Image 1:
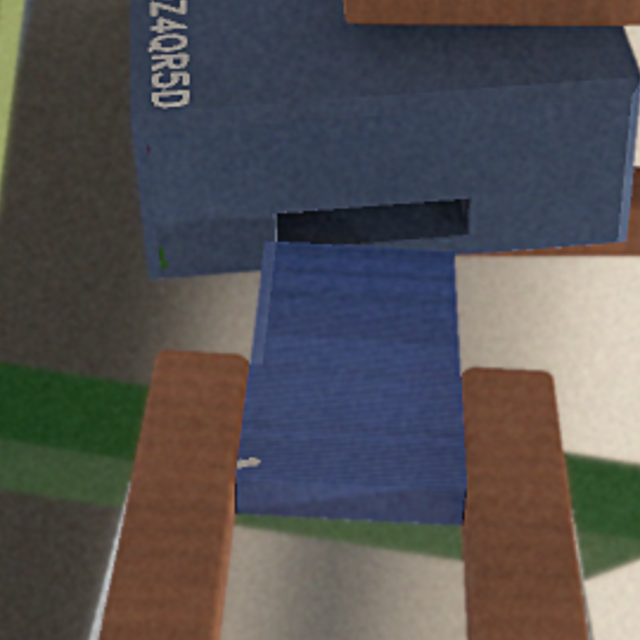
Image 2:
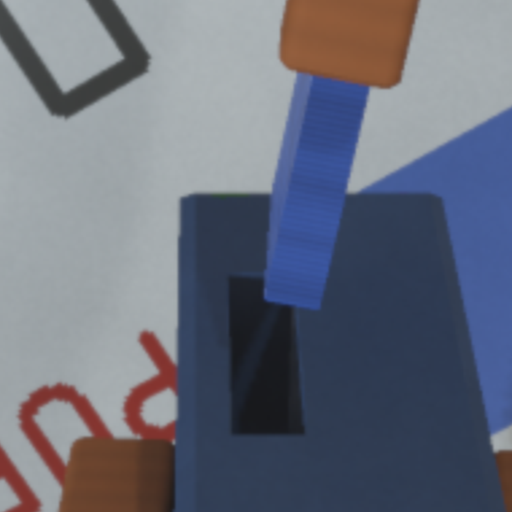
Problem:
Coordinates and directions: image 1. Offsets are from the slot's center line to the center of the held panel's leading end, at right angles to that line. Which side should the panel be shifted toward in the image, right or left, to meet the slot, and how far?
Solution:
Right, 2.0 mm

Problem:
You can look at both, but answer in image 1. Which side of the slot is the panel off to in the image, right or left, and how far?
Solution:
Left, 2.0 mm

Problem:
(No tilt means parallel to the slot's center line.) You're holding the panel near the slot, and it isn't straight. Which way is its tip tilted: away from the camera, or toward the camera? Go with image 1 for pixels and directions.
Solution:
away

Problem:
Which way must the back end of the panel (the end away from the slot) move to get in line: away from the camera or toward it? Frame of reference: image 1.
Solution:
Away from the camera

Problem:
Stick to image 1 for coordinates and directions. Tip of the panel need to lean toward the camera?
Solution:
Yes

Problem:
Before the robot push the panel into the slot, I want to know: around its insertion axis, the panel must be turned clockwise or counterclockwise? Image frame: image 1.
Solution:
Counterclockwise

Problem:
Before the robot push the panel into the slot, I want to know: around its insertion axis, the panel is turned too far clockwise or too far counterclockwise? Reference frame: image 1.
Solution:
Too far clockwise

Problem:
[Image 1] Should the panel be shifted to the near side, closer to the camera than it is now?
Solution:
No

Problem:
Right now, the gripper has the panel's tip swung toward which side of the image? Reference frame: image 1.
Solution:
Right

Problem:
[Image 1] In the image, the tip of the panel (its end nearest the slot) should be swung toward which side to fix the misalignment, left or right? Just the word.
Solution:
left
